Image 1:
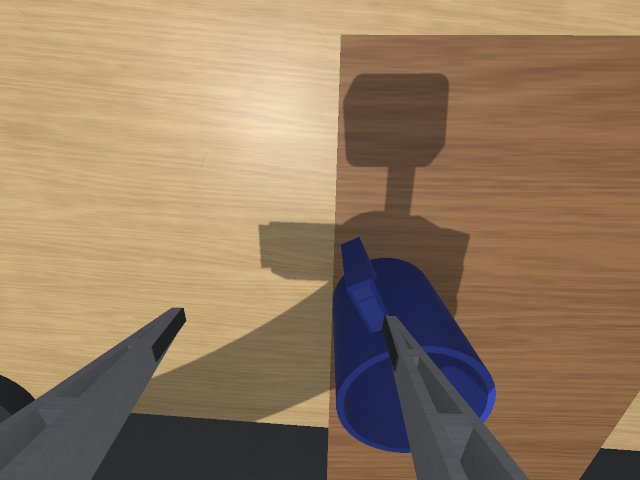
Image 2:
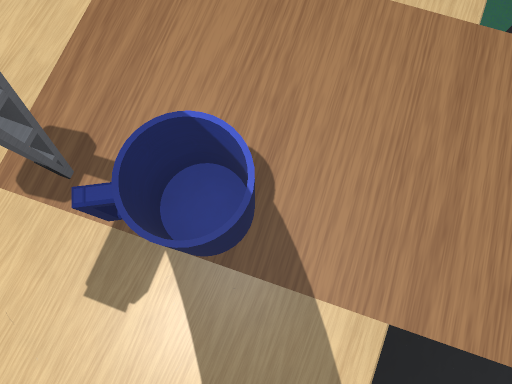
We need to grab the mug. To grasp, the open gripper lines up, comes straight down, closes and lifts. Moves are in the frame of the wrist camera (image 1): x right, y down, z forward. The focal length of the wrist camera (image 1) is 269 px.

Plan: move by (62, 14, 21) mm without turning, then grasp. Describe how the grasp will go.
A finger catches its edge, and pushes it aside.

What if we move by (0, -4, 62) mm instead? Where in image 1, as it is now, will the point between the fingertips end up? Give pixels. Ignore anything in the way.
(297, 281)

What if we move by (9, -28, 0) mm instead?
(307, 242)

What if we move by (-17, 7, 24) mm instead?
(254, 318)
